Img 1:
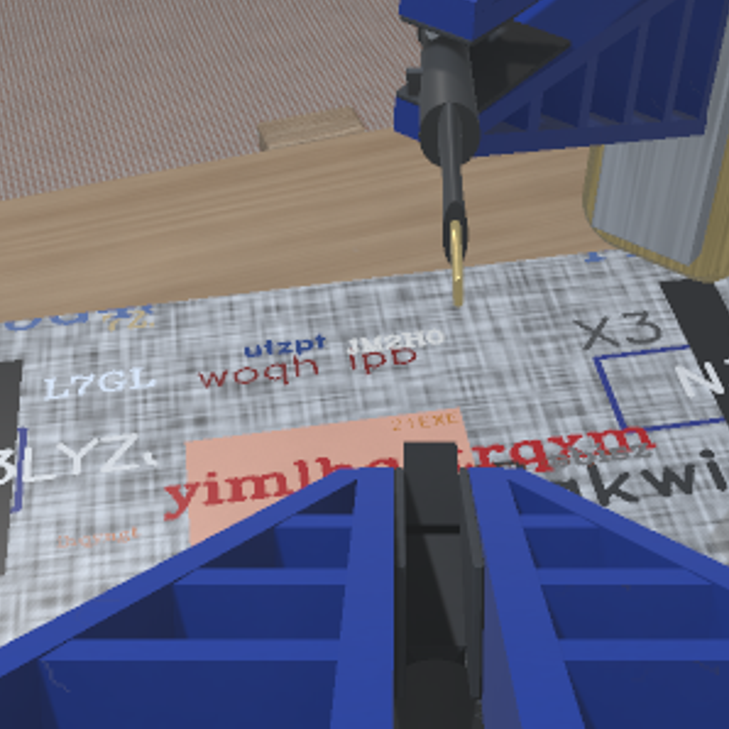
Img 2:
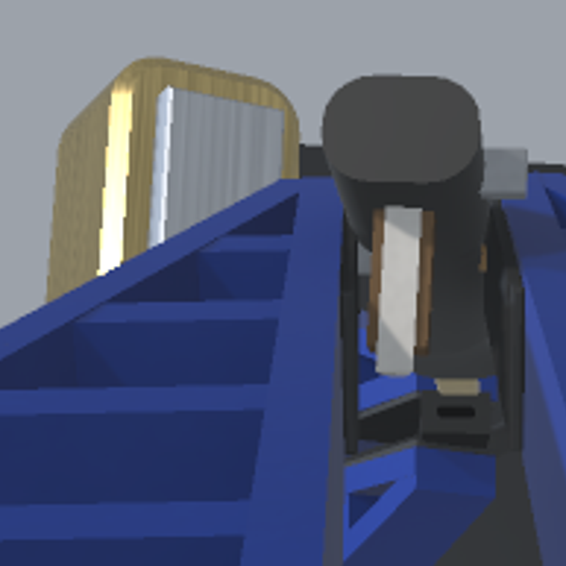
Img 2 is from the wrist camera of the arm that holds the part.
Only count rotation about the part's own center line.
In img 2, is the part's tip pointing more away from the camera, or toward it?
away
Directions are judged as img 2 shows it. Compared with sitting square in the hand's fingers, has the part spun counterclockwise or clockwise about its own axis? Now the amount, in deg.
5 degrees clockwise
